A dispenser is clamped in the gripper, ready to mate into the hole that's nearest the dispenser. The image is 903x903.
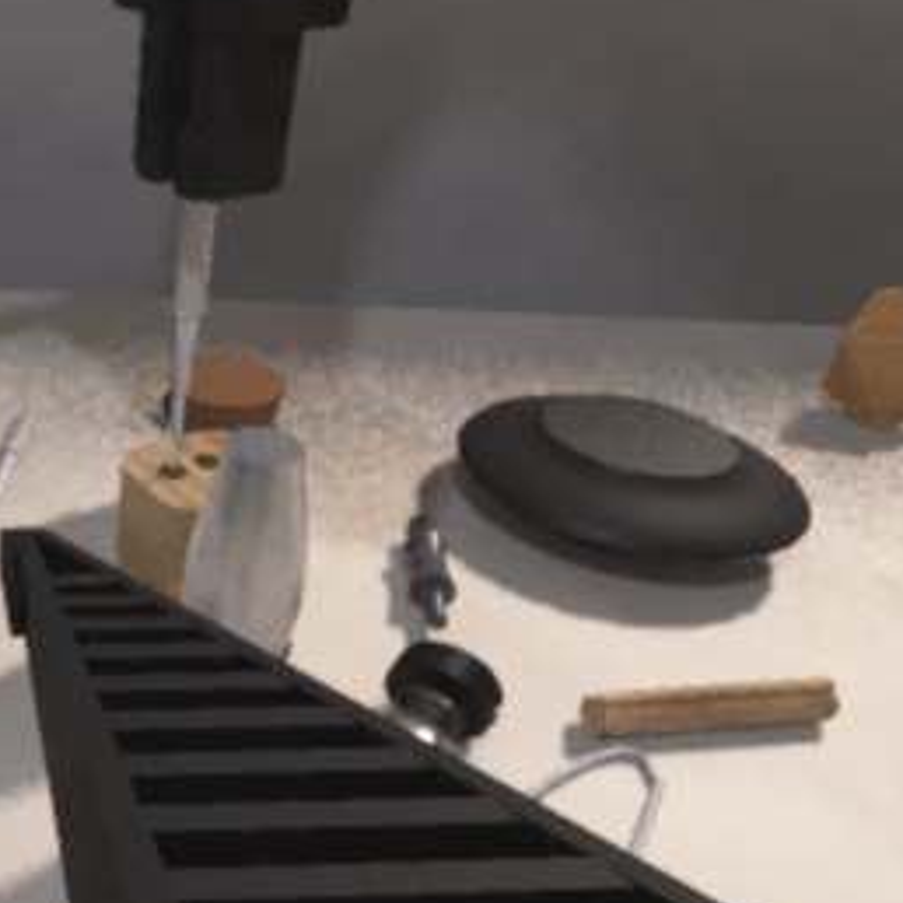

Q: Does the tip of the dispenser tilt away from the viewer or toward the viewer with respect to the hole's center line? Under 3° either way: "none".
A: none
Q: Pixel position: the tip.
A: x=172, y=469
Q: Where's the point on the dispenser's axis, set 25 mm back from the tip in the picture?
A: x=180, y=390
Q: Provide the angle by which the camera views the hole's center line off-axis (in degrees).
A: 58.8
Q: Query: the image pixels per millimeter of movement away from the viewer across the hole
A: 1.8
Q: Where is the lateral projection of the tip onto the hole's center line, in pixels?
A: x=172, y=469
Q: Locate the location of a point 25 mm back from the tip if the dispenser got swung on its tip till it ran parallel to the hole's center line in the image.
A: x=180, y=390
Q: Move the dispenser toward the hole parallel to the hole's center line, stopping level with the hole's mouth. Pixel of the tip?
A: x=172, y=471
